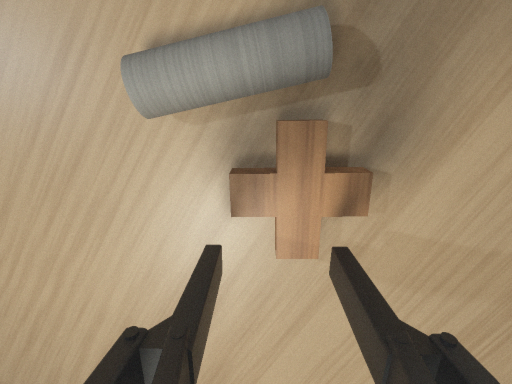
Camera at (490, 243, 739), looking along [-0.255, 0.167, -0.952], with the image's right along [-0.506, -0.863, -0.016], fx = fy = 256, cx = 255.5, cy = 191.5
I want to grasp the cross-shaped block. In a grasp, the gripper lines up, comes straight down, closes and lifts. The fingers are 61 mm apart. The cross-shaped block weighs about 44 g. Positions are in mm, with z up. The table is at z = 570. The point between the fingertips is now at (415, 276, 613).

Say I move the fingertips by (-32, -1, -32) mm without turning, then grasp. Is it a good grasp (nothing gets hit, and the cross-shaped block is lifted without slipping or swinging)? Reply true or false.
false
